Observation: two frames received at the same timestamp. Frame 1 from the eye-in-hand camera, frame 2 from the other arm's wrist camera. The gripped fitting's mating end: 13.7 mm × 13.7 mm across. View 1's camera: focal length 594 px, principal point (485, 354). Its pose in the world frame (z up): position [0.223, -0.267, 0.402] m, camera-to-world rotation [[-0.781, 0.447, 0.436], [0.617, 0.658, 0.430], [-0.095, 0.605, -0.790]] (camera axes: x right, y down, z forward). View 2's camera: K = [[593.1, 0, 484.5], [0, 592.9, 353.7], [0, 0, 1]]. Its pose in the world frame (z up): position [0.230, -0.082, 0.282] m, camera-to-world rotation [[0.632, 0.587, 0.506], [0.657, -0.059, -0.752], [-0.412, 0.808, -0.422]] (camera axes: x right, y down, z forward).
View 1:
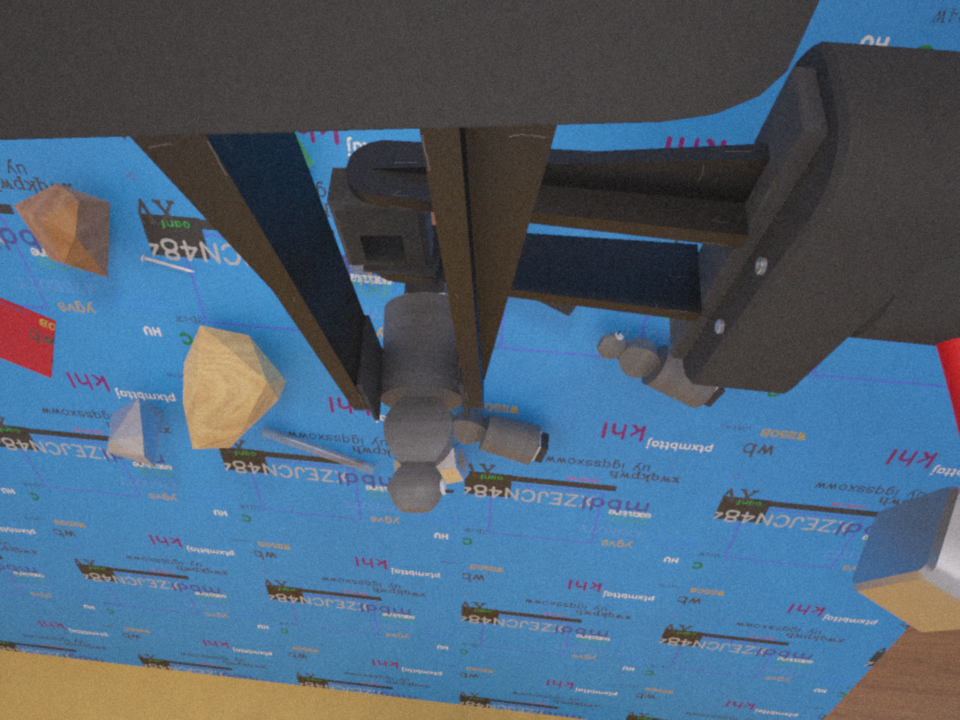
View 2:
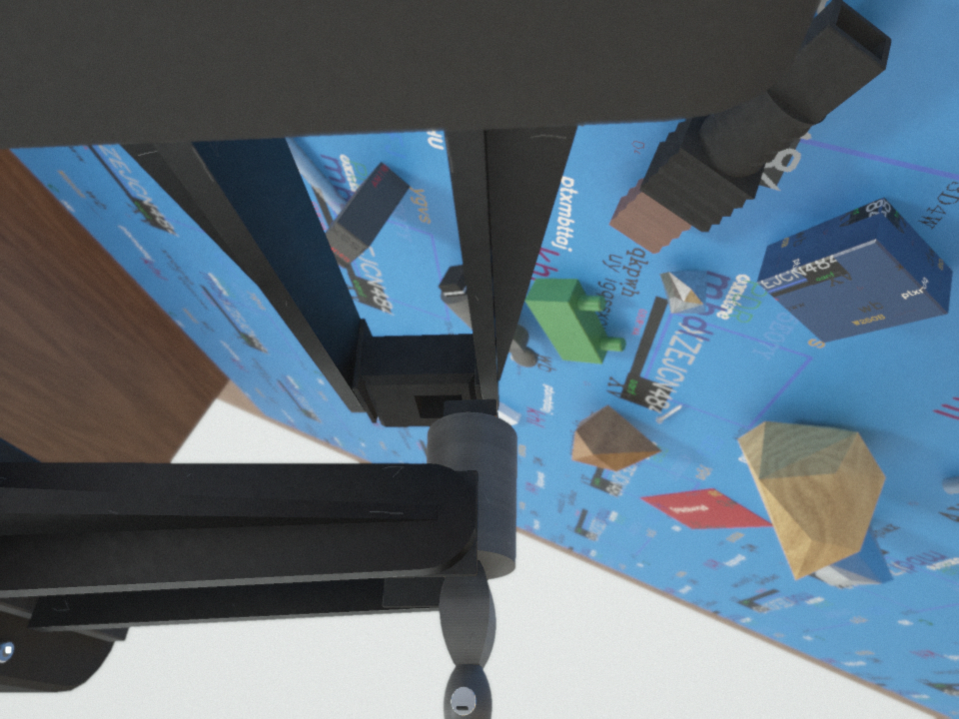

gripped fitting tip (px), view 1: (427, 291)
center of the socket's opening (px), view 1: (383, 248)
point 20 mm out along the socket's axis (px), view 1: (378, 298)
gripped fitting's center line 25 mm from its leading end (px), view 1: (424, 355)
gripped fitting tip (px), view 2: (473, 412)
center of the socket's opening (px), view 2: (440, 407)
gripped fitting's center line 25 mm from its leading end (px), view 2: (471, 500)
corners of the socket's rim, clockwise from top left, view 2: (413, 395), (461, 394), (465, 417), (420, 418)
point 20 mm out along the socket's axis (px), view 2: (437, 468)
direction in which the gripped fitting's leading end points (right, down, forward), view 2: [0.00, -0.82, 0.57]
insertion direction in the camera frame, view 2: [0.00, -0.82, 0.57]
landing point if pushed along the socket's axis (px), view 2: (473, 380)
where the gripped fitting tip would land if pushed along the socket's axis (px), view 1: (429, 268)

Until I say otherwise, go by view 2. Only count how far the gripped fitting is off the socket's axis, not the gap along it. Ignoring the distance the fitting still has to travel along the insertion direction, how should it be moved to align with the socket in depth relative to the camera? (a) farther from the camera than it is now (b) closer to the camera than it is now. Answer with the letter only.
a

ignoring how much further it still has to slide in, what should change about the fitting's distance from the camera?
make it farther

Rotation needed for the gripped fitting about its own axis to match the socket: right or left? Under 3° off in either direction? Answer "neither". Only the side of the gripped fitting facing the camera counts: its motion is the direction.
neither

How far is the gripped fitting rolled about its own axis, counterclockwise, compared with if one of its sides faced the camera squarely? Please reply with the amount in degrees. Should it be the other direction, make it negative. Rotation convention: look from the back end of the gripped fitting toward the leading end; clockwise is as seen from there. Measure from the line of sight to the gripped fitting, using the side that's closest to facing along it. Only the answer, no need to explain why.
6

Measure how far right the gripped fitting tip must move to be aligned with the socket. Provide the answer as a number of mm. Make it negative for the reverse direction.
-9.4

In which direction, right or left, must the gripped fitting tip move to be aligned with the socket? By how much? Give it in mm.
9.4 mm left

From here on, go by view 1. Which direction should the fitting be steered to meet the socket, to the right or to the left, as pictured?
It should be steered to the left.

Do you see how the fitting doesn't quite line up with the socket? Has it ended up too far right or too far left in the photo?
It's ended up too far right.
